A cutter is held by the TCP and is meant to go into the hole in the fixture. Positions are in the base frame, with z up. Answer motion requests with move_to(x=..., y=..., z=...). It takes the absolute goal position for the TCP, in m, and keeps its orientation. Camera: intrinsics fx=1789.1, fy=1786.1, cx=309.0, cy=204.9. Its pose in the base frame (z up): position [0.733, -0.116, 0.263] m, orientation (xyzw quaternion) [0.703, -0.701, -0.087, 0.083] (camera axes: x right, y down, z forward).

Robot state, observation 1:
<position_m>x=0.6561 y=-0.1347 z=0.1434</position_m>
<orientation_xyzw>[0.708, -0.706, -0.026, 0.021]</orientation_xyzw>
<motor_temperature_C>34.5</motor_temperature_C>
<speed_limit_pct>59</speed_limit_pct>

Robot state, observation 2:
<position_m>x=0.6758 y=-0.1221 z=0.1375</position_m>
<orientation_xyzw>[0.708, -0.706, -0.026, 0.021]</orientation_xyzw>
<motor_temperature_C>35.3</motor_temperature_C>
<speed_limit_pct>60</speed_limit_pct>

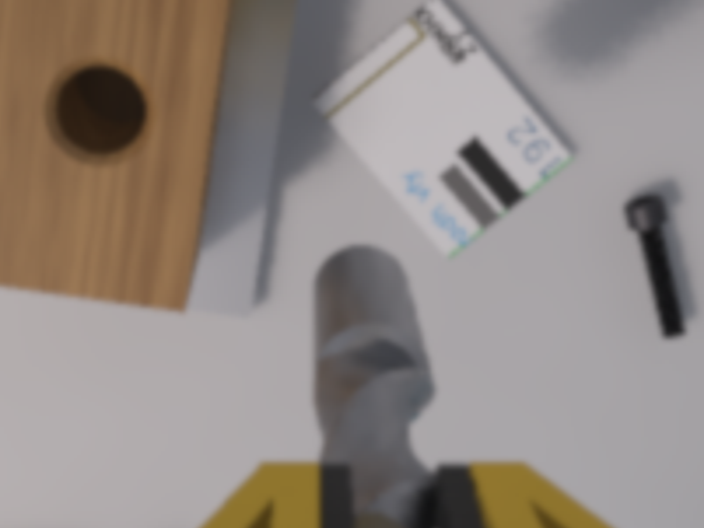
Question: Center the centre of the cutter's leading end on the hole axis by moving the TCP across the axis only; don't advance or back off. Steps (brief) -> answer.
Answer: Now at x=0.6758 y=-0.1221 z=0.1375
Move by x=0.0186 y=0.0337 z=0.0000
x: 0.6758 + 0.0186 = 0.6944
y: -0.1221 + 0.0337 = -0.0884
z: 0.1375 + 0.0000 = 0.1375
Answer: move_to(x=0.6944, y=-0.0884, z=0.1375)
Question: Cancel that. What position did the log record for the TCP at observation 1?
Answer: x=0.6561 y=-0.1347 z=0.1434
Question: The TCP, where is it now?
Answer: x=0.6758 y=-0.1221 z=0.1375
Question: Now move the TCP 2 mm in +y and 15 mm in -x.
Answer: move_to(x=0.6608, y=-0.1201, z=0.1375)
